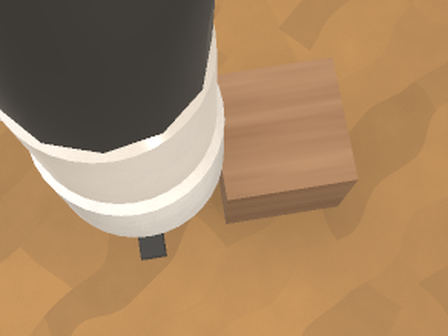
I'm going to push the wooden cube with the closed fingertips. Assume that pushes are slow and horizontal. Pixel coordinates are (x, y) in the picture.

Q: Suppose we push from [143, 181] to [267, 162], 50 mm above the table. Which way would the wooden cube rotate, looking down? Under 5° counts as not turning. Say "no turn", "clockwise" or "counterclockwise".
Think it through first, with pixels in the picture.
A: In the picture, it goes mostly right.
The center of mass is at [276, 145]. Projected to the push's height, it's at [279, 134].
The push's line passes below the center of mass.
Pushing right, below the center of mass, turns it counterclockwise.
Answer: counterclockwise
